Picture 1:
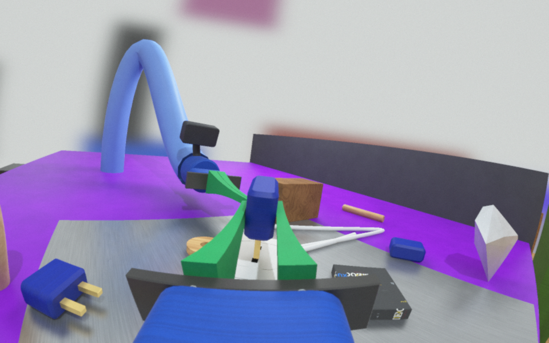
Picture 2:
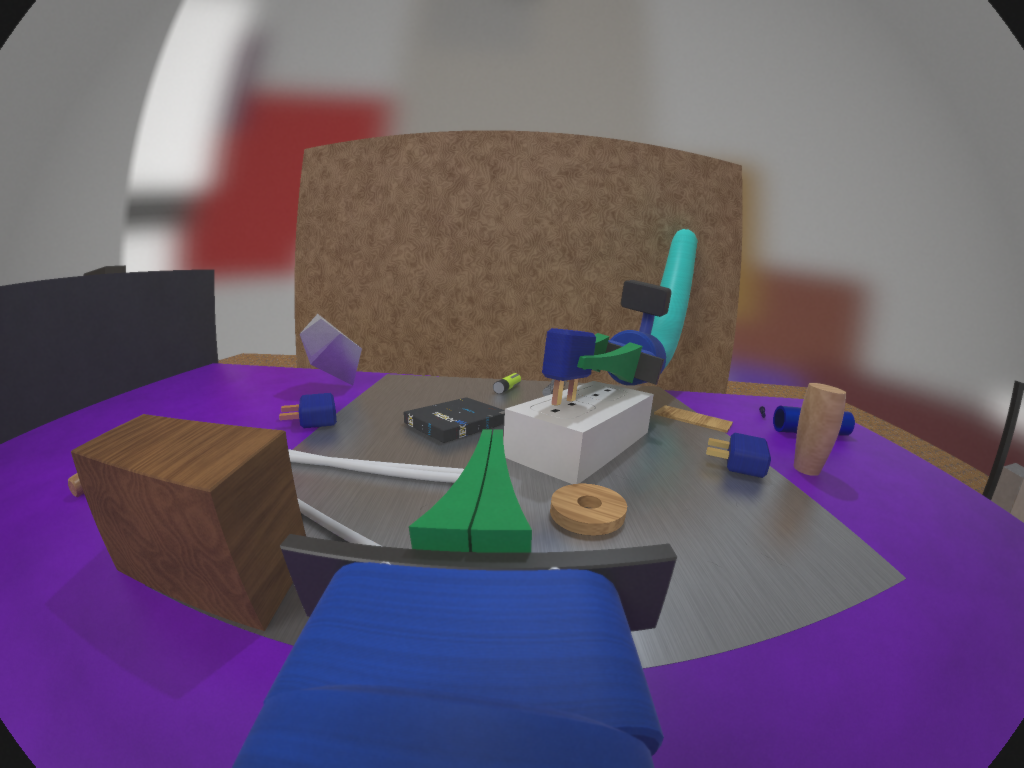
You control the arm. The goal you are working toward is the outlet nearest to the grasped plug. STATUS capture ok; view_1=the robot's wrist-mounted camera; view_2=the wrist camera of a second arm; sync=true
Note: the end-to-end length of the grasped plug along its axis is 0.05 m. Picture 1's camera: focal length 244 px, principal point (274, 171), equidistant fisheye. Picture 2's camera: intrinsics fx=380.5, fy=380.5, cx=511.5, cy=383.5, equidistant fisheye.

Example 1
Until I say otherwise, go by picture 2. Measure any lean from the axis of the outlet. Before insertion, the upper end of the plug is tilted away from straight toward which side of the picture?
Right
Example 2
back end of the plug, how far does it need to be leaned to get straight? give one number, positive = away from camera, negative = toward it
-4°
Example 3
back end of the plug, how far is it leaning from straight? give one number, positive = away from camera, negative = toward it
+4°
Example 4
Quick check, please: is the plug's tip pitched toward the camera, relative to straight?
Yes
